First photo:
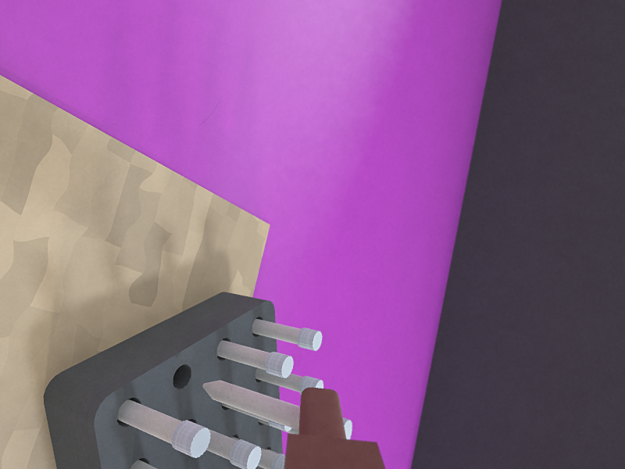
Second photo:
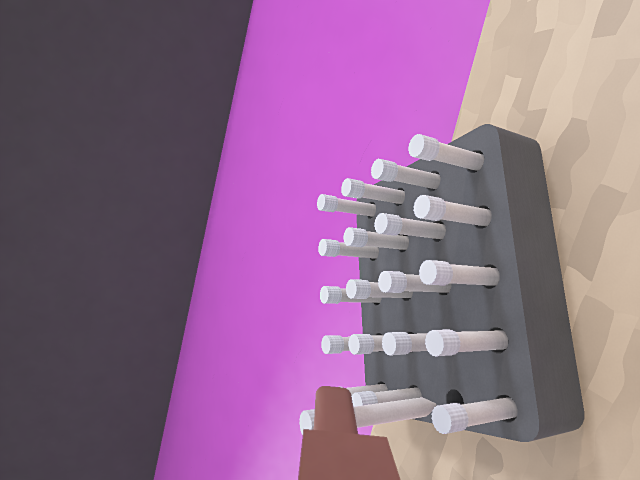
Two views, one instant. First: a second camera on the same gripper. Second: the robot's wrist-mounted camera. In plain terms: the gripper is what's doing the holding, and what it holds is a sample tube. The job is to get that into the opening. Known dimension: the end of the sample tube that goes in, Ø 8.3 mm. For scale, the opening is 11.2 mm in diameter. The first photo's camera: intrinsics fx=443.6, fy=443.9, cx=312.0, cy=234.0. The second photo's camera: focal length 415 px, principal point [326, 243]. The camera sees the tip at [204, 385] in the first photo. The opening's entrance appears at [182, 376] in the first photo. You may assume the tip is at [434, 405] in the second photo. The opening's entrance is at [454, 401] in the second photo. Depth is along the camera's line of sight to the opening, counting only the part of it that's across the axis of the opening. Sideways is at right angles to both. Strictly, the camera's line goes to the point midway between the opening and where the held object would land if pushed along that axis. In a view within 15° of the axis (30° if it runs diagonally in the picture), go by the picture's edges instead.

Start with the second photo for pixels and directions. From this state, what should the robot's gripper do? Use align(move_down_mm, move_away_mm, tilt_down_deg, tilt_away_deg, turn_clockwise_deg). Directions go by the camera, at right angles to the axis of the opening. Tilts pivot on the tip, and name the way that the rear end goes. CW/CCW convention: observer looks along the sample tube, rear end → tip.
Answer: align(-0.4, 0.9, 0, 0, 0)
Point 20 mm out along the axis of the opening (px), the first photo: [215, 388]
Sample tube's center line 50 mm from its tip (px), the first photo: [300, 418]
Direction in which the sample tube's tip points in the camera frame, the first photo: [-0.87, -0.09, 0.49]
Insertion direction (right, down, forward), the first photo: [-0.87, -0.09, 0.49]
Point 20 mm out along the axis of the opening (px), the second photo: [424, 405]
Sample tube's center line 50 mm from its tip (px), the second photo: [347, 418]
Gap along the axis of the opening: 14.2 mm
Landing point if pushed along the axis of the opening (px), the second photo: [456, 402]
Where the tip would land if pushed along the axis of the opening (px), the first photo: [181, 377]
